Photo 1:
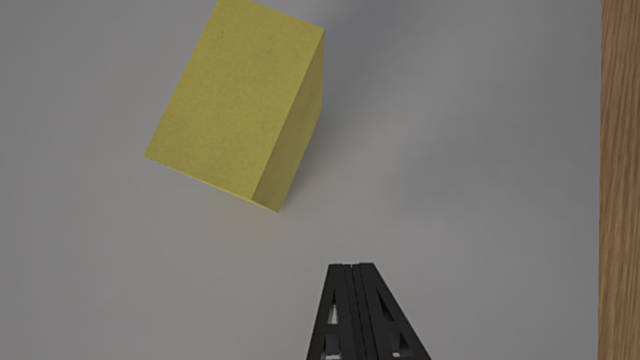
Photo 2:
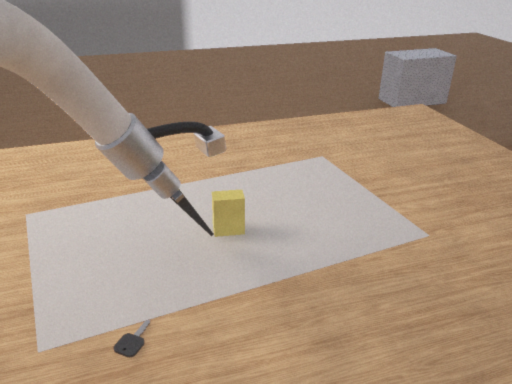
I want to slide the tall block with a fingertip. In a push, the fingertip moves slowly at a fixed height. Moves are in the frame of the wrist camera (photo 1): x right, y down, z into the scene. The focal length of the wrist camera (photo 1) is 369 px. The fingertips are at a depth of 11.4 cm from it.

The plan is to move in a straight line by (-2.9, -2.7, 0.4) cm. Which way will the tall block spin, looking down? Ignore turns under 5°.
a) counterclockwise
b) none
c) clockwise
c

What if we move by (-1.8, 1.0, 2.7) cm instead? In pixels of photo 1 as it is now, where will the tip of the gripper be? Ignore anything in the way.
(296, 278)

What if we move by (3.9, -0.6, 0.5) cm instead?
(471, 246)

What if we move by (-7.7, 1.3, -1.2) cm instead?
(75, 327)
